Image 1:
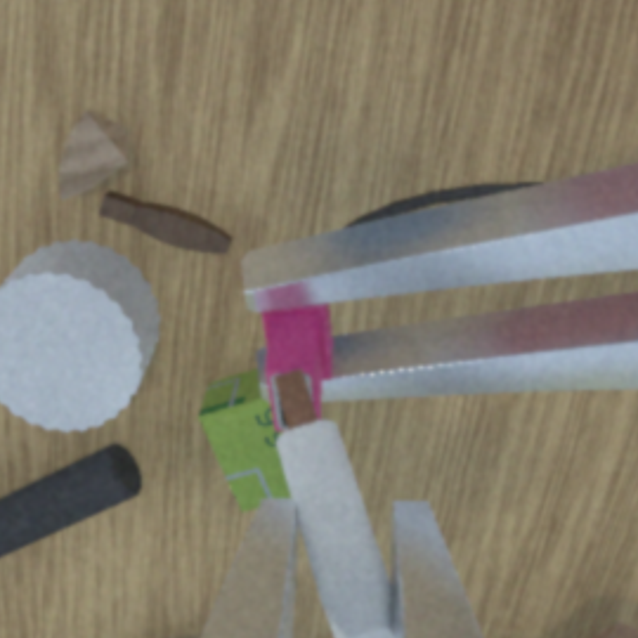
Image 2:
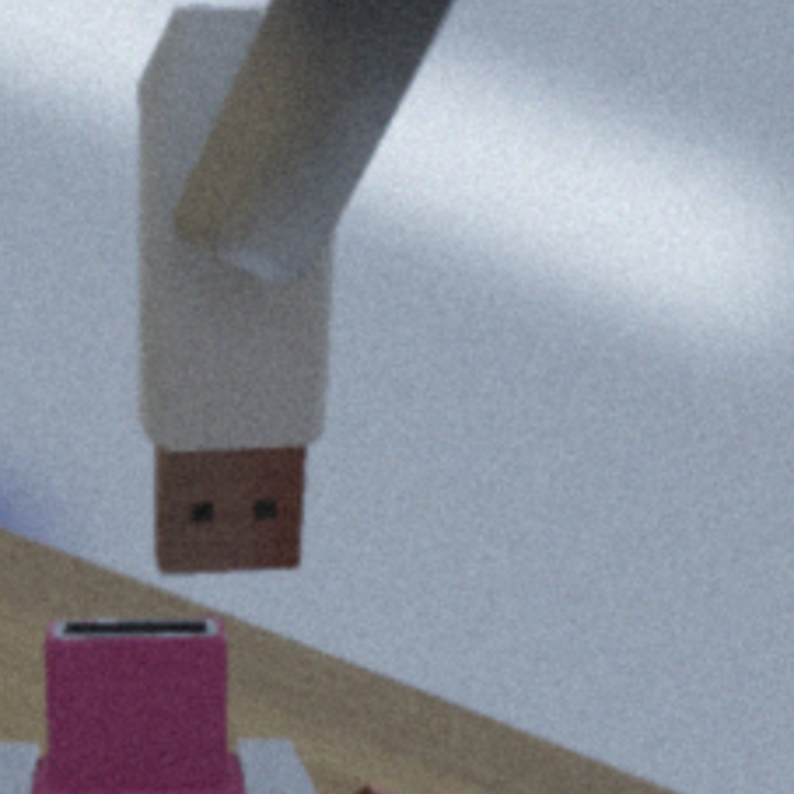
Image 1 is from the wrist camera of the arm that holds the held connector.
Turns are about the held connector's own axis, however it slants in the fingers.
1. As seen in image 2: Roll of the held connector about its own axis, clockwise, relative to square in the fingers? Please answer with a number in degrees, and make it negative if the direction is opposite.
-11
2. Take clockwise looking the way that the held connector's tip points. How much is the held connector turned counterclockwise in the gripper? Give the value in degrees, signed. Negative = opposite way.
11
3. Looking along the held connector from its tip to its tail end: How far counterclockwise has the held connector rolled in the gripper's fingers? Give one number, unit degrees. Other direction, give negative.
-11
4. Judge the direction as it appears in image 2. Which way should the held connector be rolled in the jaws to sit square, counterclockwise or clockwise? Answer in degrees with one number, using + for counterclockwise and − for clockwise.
-11
